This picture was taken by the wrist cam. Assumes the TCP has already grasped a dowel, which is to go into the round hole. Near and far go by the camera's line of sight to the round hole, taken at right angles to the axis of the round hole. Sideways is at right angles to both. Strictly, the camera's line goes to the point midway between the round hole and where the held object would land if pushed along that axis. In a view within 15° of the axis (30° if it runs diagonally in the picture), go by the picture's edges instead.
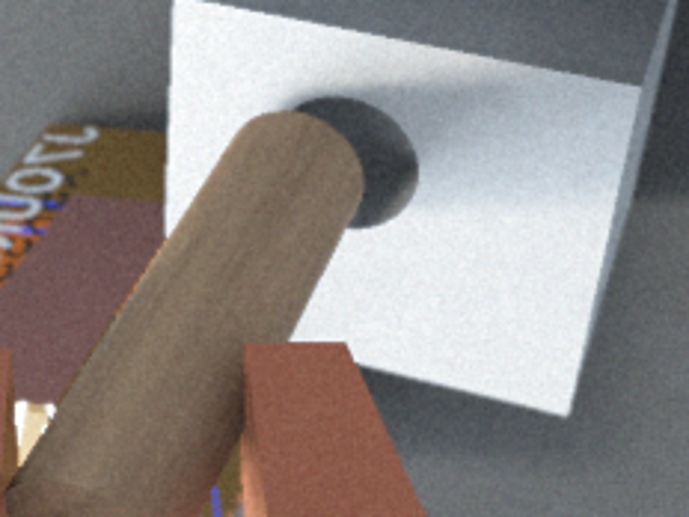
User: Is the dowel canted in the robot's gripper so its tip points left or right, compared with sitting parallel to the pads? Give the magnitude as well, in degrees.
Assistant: 23° right
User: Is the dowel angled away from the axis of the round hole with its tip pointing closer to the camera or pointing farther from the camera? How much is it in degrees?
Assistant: 2° closer
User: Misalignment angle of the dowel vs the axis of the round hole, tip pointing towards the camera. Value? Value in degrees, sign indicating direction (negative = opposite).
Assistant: 2
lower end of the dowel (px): (294, 173)
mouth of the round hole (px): (343, 164)
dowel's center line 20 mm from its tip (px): (215, 309)
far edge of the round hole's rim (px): (312, 218)
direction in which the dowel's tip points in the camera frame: [0.37, -0.58, 0.72]
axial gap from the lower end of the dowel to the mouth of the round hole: 2.9 mm
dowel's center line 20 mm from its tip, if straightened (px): (217, 303)
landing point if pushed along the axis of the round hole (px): (304, 156)
